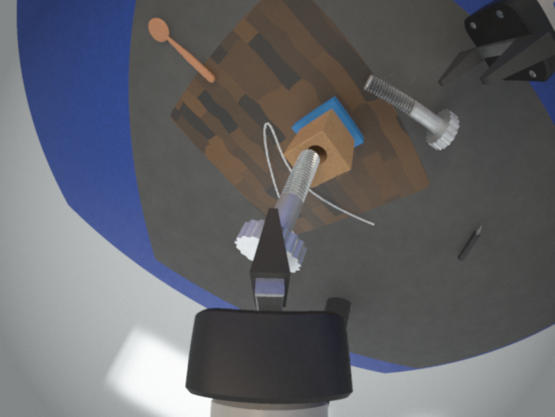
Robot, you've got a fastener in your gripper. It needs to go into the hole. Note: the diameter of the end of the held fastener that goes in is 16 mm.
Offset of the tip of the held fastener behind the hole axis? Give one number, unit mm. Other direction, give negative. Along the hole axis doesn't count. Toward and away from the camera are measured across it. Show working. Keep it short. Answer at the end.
Leading end at [309, 157], hole at [316, 154]
Gap along the axis ≈ 3.1 mm
Pushed straight in, it lands at [310, 155]
Its miss has a component of 2.7 px away from the viewer
Scale that way ≈ 1.1 px/mm
Offset = 2.7 / 1.1 = 2.5 mm
Answer: +2.5
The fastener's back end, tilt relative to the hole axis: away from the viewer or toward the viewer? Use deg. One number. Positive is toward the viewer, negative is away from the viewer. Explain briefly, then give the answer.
Leading end at [309, 157]
50 mm back along its center line: [288, 207]
If it were straight, that would be at [291, 198]
The difference has a component of 9.5 px away from the viewer
At about 1.17 px/mm, that's 9.5 / 1.17 = 8.1 mm
Its back end leans asin(8.1 / 50) = 9° that way, so its leading end points toward the viewer
Answer: -9
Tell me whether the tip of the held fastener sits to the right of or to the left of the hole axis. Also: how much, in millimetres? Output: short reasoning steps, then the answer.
Leading end at [309, 157], hole at [316, 154]
Gap along the axis ≈ 3.1 mm
Pushed straight in, it lands at [310, 155]
Its miss has a component of 5.0 px to the left
Scale that way ≈ 1.3 px/mm
Offset = 5.0 / 1.3 = 3.8 mm
Answer: 3.8 mm left
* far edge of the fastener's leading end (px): [307, 163]
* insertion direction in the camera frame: [0.32, -0.66, 0.68]
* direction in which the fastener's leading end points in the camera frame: [0.35, -0.76, 0.56]
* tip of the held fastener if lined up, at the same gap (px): [315, 156]
